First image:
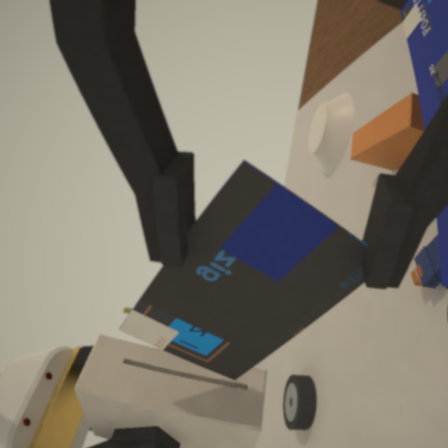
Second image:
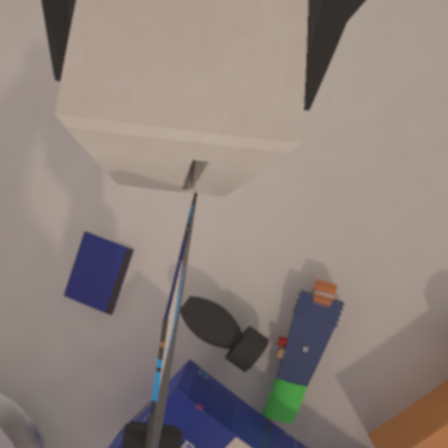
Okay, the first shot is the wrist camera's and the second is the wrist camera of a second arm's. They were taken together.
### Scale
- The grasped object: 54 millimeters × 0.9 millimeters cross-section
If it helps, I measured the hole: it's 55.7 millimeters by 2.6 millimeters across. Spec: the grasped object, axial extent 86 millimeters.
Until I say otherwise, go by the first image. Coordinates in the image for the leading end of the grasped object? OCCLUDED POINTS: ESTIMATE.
(179, 356)
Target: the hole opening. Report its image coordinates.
(184, 374)
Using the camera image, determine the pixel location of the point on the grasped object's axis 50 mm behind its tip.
(249, 289)
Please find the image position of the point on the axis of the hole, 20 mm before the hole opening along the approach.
(185, 346)
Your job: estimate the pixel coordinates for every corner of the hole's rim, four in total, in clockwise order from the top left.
(125, 358), (248, 384), (248, 389), (123, 362)
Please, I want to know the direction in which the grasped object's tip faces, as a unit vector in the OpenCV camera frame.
[-0.62, 0.59, 0.52]
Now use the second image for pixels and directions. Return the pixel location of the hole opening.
(192, 179)
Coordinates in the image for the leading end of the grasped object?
(184, 240)
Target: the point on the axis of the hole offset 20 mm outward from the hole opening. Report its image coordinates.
(181, 276)
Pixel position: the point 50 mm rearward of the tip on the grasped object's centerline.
(159, 414)
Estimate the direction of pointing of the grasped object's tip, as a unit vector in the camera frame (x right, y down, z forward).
[0.13, -0.97, -0.19]
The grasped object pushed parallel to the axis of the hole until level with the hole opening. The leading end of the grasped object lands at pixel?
(191, 178)
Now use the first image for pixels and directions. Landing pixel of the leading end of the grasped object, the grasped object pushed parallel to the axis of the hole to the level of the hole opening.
(179, 374)
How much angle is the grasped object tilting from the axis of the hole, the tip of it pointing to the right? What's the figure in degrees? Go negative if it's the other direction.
-25.9
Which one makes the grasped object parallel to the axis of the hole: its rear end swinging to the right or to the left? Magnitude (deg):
left, 25.9 degrees
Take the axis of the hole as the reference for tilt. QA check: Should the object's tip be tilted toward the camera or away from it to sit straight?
The tip should be tilted 7.0° toward the camera.
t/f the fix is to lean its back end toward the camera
false
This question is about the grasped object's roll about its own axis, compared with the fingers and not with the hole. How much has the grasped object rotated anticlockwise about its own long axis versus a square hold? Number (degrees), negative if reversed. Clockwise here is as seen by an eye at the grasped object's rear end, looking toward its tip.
4.5
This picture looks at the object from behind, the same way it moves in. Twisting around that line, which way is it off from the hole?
Counterclockwise.
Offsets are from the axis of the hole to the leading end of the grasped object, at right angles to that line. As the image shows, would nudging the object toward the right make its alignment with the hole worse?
No
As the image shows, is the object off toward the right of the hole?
No
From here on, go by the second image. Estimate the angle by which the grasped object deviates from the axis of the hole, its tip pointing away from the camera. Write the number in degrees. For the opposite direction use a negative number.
-26.7
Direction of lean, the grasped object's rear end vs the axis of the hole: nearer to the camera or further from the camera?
further
